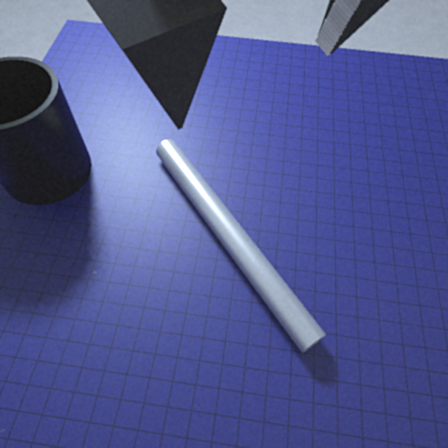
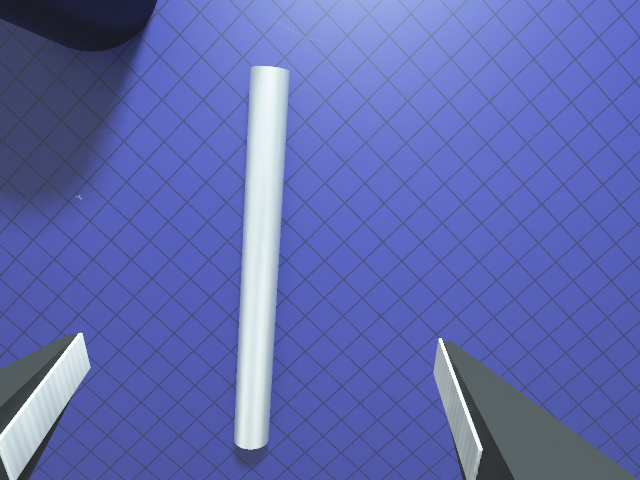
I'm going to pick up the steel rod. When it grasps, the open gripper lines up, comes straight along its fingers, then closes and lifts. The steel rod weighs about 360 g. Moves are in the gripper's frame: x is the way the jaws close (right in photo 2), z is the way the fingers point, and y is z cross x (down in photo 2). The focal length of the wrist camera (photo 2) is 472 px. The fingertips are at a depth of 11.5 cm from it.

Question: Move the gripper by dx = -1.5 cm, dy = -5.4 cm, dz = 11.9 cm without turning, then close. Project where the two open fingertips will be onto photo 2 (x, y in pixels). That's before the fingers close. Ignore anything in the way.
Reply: (154, 67) and (355, 71)

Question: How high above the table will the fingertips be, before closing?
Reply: 2.3 cm

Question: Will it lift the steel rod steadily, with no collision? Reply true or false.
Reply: false

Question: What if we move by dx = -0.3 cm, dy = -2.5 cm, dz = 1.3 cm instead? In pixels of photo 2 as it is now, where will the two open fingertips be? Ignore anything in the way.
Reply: (80, 232) and (425, 238)

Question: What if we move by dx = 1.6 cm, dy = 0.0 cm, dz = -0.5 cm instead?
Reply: (144, 366) and (507, 371)

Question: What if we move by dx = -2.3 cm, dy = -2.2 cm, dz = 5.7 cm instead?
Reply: (81, 186) and (337, 190)

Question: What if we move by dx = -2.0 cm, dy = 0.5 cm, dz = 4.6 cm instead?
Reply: (91, 275) and (344, 279)
